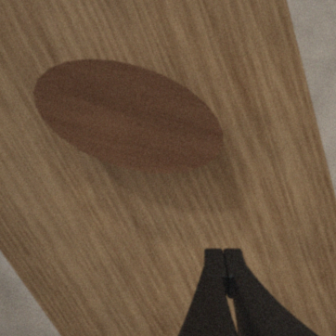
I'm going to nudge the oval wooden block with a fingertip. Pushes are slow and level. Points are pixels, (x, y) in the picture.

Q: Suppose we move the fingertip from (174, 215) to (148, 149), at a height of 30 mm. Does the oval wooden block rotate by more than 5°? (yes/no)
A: no
